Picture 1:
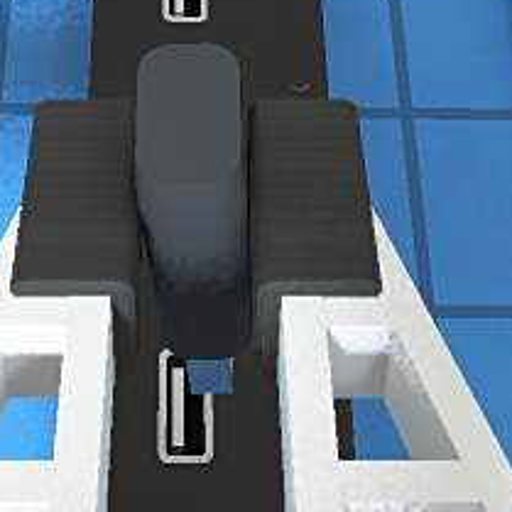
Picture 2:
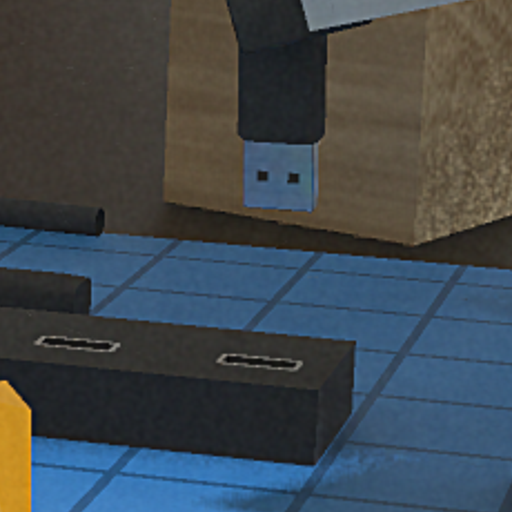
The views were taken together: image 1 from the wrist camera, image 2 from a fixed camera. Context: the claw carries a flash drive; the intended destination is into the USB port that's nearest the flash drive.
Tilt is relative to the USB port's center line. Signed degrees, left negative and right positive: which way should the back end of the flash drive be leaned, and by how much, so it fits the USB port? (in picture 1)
+4°
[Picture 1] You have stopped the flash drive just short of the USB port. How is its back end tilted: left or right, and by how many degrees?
Left, 4°
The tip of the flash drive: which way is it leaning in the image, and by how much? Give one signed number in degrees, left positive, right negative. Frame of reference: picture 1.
-4°
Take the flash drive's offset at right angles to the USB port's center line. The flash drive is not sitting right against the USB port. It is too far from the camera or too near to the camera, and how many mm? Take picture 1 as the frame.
Too near to the camera, by 1.6 mm.
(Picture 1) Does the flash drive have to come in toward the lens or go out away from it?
out
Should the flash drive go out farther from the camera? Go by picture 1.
Yes
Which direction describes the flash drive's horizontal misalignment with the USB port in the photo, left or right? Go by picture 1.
Right
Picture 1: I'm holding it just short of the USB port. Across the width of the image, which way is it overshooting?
To the right.
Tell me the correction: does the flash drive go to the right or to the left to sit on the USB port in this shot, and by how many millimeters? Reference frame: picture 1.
To the left, 2.4 millimeters
